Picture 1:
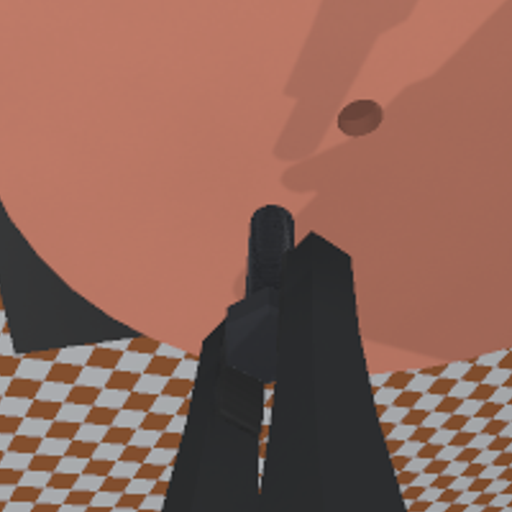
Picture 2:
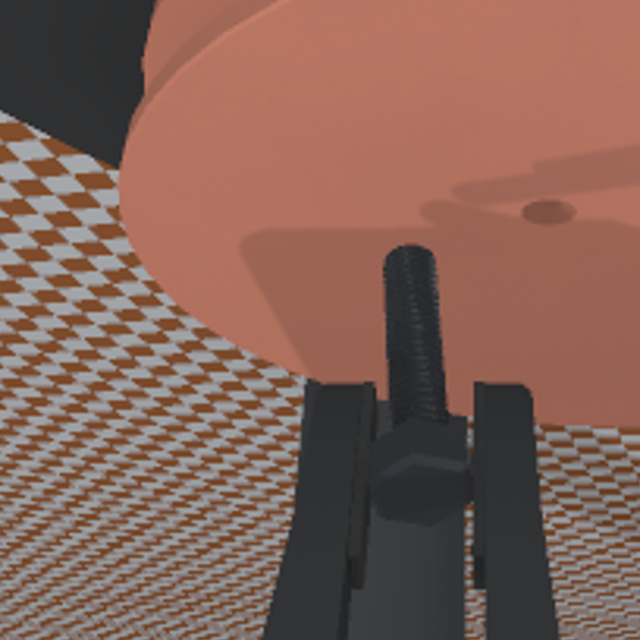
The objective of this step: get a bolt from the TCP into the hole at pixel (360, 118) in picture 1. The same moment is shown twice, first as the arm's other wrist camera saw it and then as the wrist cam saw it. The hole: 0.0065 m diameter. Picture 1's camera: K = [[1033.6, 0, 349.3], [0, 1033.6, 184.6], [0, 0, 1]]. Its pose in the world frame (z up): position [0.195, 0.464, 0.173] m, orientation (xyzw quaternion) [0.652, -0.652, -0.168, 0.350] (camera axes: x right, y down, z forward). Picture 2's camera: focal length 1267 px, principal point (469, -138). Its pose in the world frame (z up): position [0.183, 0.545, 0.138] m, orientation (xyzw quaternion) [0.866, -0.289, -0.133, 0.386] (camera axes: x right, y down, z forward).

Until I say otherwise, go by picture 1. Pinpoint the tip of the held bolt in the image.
(272, 222)
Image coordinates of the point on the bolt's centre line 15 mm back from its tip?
(270, 284)
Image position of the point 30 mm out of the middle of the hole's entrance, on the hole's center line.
(423, 281)
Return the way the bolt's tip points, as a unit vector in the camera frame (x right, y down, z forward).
[-0.05, -0.46, 0.89]
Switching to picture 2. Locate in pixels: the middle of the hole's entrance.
(549, 212)
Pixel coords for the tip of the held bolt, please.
(409, 262)
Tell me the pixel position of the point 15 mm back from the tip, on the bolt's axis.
(416, 376)
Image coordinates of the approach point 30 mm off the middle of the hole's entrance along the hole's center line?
(559, 487)
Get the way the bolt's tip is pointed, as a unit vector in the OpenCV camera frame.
[-0.08, -0.49, 0.87]
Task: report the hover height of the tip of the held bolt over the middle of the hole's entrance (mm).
8.3
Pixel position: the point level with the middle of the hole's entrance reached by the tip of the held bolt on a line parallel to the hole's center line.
(412, 193)
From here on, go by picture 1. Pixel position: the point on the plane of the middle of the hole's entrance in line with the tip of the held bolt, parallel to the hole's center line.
(261, 181)
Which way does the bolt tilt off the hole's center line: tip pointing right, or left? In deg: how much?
7° right
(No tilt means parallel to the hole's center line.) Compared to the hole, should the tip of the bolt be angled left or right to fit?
Left.
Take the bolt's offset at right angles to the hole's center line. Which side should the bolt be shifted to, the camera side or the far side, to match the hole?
The camera side, 5.6 mm.
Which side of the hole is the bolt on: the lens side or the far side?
the far side
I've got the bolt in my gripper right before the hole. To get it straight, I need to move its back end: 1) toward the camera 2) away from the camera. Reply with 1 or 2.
2
